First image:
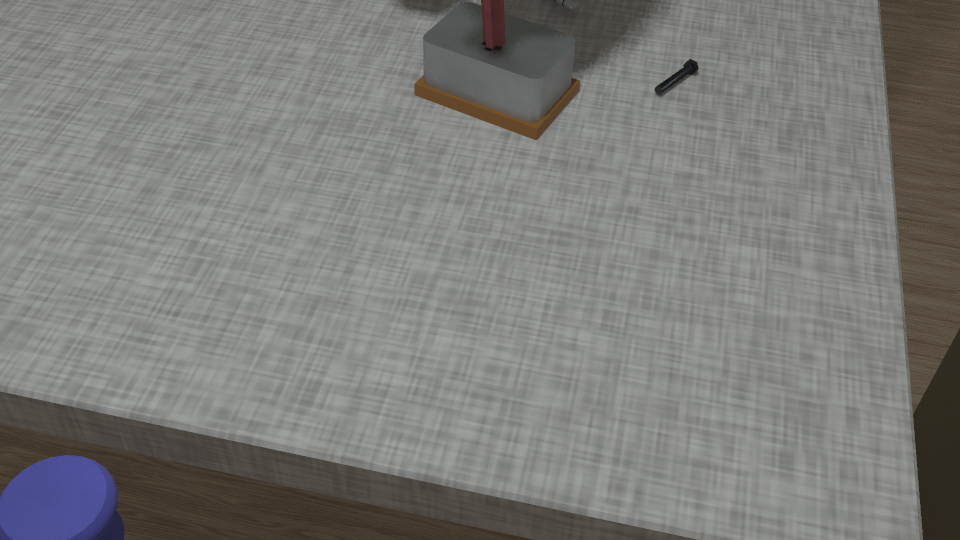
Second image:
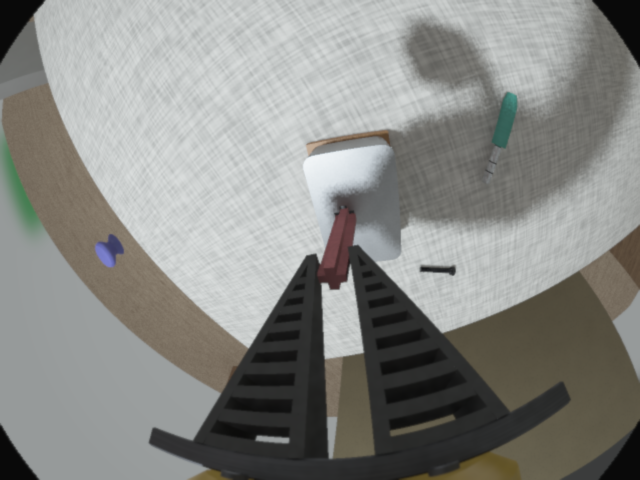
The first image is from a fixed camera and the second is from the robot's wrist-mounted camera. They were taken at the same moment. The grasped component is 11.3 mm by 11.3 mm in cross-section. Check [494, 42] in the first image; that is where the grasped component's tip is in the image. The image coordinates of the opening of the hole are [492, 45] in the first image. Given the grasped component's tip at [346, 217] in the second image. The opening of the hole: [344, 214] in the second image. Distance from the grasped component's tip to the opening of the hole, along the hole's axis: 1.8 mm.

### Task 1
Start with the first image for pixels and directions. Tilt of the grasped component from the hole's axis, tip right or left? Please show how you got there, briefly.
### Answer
Tip at [494, 42]
20 mm back along its center line: [492, 10]
If it were straight, that would be at [495, 9]
The difference has a component of 2.9 px left
At about 1.91 px/mm, that's 2.9 / 1.91 = 1.5 mm
Its tail end leans asin(1.5 / 20) = 4° that way, so its tip points right
Answer: right

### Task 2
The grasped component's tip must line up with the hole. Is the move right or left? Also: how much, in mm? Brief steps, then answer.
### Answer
Tip at [494, 42], hole at [492, 45]
Gap along the axis ≈ 1.8 mm
Pushed straight in, it lands at [494, 45]
Its miss has a component of 2.3 px right
Scale that way ≈ 1.85 px/mm
Offset = 2.3 / 1.85 = 1.2 mm
Answer: left, 1.2 mm

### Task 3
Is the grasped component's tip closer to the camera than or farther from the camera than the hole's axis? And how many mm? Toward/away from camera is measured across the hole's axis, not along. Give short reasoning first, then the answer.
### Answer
The first image: tip at [494, 42], hole at [492, 45]
The second image: tip at [346, 217], hole at [344, 214]
Let g be the gap along the axis, d the offset away from the first image's camera, and s the offset to the right in the first image
s ≈ 1.2 mm
In the first image it looks 1.6 mm out along the axis: 0.83 g + 0.55 d = 1.6
In the second image it looks 1.5 mm out along the axis: 0.48 g - 0.58 d + 0.66 s = 1.5
Solving: g = 1.8 mm, d = 0.2 mm
Answer: farther, 0.2 mm
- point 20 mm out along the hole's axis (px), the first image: [493, 12]
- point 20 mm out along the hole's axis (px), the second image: [343, 234]
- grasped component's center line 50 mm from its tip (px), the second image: [332, 277]
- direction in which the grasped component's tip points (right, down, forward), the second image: [0.20, -0.55, 0.81]
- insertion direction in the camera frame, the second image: [0.13, -0.58, 0.80]
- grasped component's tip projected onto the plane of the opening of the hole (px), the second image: [346, 216]

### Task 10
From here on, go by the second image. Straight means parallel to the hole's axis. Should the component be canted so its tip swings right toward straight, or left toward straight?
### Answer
Left

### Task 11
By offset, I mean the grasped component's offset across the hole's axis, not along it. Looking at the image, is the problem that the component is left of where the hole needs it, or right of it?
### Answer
It's right of it.

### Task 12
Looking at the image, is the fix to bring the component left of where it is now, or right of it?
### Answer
The fix is to bring it left.
